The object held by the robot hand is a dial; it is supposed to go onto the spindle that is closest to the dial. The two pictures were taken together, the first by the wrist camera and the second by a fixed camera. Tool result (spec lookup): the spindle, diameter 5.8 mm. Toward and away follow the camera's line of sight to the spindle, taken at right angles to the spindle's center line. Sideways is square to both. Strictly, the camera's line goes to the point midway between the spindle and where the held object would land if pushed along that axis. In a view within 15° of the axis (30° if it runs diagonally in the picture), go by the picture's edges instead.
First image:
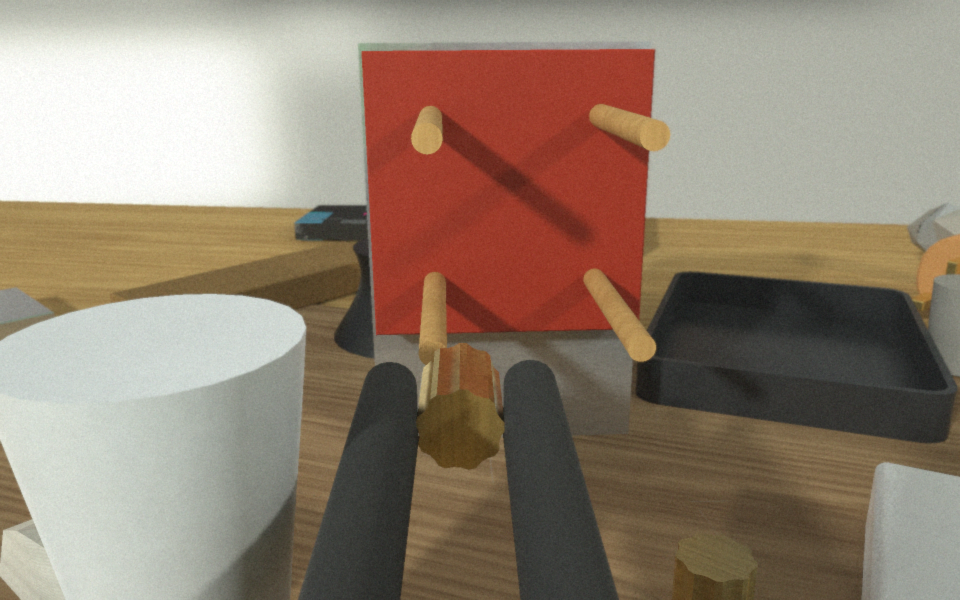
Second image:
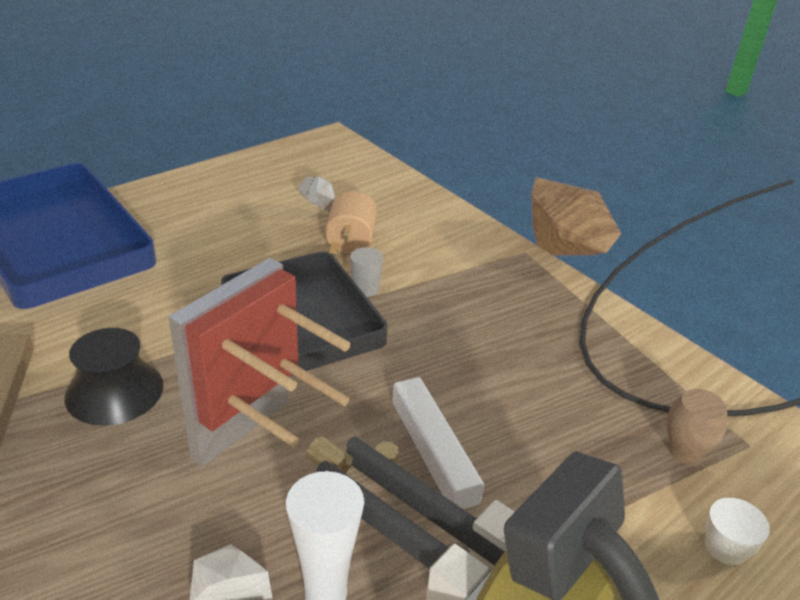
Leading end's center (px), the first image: (460, 378)
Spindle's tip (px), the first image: (432, 353)
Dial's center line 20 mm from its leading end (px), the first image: (460, 427)
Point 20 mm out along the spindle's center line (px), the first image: (431, 395)
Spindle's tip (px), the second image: (295, 442)
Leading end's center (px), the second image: (315, 447)
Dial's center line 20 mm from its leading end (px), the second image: (341, 466)
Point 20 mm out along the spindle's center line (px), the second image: (321, 460)
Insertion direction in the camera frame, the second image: [-0.78, -0.41, 0.47]
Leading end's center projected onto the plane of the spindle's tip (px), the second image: (302, 438)
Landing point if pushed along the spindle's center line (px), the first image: (459, 358)

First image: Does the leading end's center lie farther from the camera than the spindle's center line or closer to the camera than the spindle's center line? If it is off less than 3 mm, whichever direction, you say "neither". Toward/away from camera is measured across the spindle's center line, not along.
neither

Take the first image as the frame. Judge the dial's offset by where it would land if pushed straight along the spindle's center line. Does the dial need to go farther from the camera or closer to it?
Closer to the camera, by 1.1 mm.

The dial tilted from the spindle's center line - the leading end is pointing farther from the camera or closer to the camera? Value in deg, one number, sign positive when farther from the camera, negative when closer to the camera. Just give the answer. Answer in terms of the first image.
0.0

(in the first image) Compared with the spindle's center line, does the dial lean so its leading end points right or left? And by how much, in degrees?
Right, 1.5 deg

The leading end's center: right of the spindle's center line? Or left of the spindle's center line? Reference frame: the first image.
Right

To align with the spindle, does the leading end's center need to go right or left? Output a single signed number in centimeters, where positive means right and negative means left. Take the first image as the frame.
-0.53

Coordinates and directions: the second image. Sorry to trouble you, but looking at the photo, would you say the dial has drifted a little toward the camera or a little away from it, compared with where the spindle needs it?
away

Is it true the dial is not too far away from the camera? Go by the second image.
No

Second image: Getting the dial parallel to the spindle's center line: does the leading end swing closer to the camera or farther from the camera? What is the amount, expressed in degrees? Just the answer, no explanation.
Closer, 0.8 deg
